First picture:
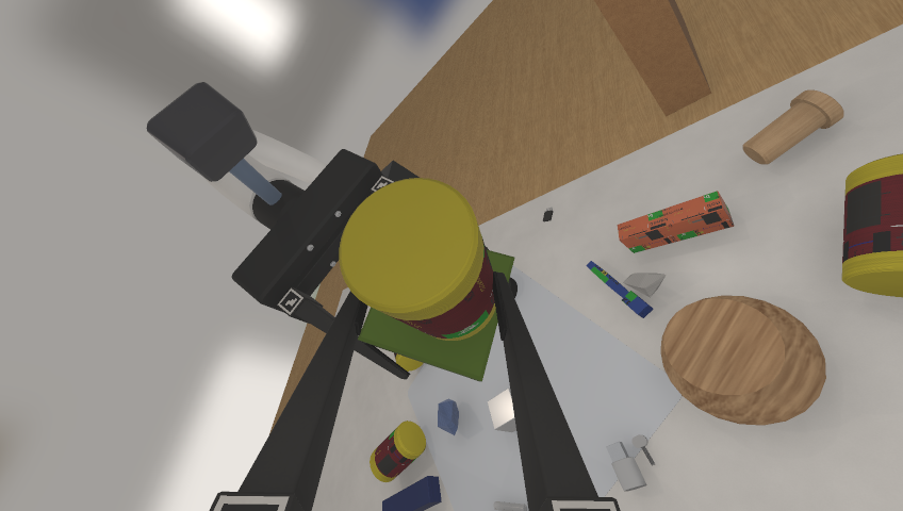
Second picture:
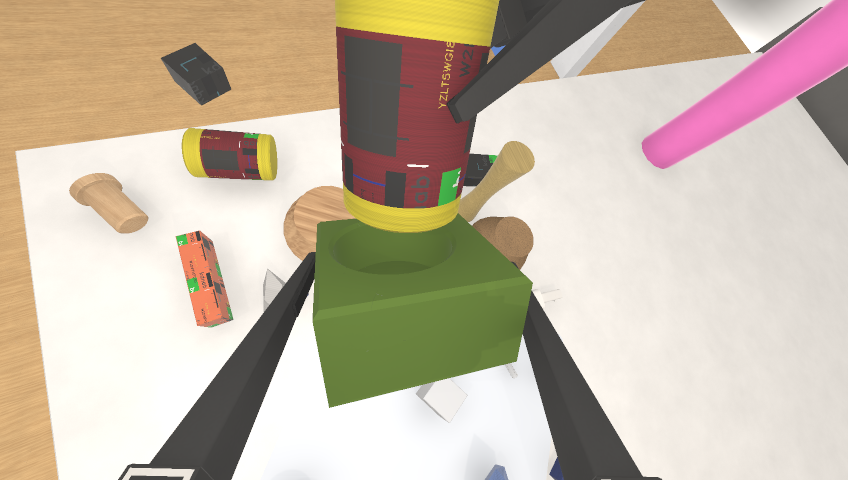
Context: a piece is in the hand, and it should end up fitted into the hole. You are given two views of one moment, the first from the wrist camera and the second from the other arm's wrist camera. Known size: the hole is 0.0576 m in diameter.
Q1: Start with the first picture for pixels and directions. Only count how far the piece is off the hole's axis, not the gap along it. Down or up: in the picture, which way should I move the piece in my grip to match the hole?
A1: up
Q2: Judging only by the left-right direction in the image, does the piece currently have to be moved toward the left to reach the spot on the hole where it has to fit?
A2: Yes
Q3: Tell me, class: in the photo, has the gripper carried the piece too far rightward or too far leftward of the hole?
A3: It has carried it too far rightward.
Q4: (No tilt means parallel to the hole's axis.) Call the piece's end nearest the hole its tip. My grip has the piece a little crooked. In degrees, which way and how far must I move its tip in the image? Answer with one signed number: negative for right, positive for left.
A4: 9.6°
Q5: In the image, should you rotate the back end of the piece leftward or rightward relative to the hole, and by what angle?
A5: Rightward, 9.6°
